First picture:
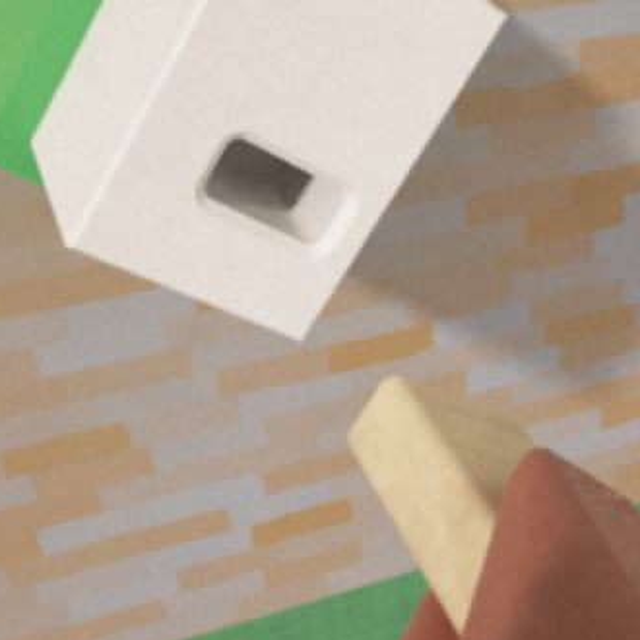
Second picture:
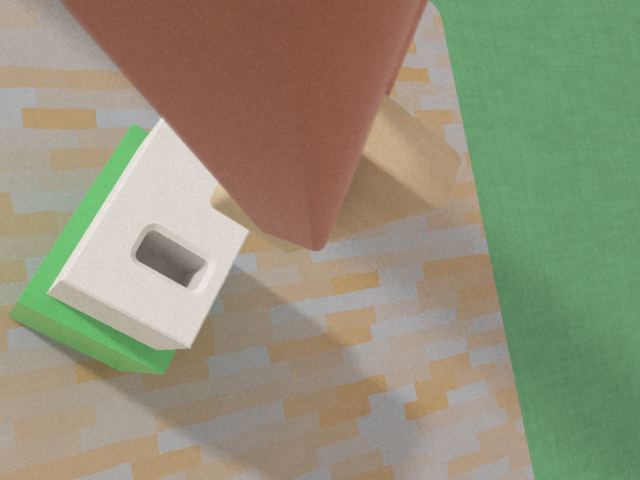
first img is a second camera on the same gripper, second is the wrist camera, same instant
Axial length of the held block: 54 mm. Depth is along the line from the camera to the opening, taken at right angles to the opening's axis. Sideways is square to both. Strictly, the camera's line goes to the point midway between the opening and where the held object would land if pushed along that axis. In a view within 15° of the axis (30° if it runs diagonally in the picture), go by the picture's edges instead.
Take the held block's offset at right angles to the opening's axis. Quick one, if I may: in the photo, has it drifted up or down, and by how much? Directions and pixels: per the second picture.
Up, 1 mm

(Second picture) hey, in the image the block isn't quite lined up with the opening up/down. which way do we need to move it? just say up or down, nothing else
down

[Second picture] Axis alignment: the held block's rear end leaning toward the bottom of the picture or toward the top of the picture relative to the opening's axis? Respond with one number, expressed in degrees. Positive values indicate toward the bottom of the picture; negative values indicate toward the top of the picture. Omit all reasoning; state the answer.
1

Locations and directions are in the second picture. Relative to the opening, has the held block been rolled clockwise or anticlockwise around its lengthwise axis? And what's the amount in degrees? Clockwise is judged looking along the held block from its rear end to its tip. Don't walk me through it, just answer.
0 degrees

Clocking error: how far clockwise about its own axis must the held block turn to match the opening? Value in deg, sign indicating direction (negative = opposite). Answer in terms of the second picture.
0

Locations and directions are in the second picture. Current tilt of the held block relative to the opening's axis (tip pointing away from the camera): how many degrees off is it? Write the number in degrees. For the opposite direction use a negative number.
0
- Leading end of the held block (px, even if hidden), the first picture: (437, 432)
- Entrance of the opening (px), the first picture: (279, 198)
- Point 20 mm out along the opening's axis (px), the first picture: (314, 249)
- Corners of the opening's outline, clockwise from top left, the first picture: (236, 137), (353, 198), (319, 253), (201, 198)
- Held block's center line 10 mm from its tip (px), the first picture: (468, 479)
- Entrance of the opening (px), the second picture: (174, 259)
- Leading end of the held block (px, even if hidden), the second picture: (259, 210)
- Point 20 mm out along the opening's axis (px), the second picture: (192, 250)
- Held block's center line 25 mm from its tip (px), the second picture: (311, 186)
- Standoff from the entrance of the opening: 74 mm
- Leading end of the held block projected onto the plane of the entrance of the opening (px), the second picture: (172, 257)
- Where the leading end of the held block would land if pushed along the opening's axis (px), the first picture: (275, 194)
